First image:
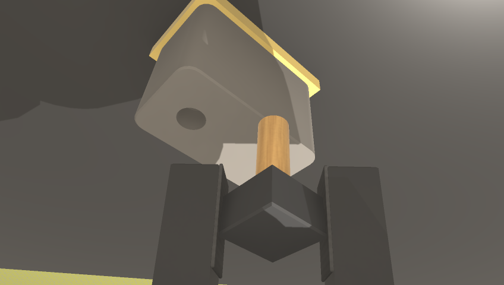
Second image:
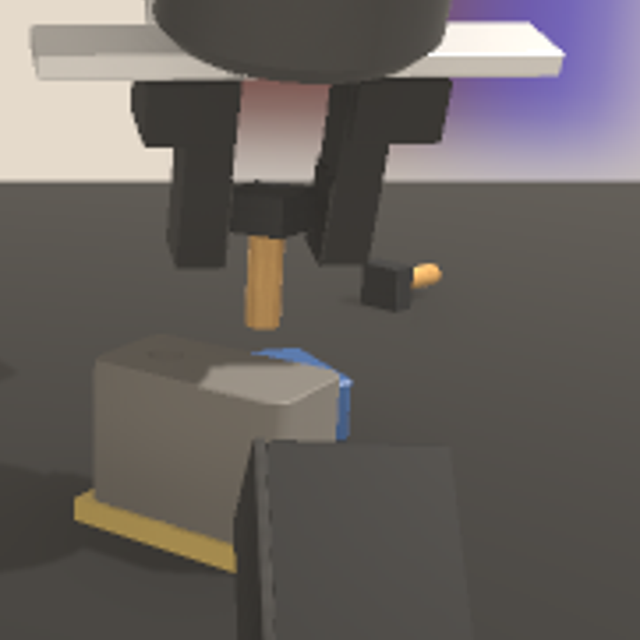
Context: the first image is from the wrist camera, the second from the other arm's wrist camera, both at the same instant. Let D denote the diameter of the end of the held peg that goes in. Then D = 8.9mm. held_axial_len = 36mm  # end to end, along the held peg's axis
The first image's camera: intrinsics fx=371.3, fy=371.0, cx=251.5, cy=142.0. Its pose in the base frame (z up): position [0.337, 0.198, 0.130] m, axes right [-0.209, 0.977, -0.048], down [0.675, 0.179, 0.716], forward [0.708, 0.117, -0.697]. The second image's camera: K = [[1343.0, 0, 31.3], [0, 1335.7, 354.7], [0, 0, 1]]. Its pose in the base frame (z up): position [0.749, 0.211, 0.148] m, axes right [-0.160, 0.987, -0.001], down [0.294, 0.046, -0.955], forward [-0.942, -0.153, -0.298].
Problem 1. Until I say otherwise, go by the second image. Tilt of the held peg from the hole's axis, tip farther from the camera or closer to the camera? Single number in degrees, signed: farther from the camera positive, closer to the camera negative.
0.0
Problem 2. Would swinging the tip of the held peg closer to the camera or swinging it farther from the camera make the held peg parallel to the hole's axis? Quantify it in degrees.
0.0°
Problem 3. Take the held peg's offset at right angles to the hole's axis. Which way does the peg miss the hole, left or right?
right
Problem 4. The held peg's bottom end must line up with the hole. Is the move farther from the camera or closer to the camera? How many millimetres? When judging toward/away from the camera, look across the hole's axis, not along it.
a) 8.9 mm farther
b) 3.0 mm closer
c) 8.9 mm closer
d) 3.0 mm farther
c
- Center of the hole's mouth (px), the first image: (191, 119)
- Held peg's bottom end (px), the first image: (273, 126)
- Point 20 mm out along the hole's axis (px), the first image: (179, 167)
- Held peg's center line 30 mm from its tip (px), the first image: (272, 214)
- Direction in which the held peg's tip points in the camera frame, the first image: [0.05, -0.72, 0.70]
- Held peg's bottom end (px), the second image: (262, 324)
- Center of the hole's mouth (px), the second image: (165, 355)
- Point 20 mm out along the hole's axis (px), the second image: (167, 280)
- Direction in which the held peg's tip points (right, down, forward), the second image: [0.00, 0.95, 0.30]
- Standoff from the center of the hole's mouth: 6.7 mm
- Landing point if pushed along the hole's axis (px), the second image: (261, 348)
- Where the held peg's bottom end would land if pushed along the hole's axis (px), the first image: (273, 111)
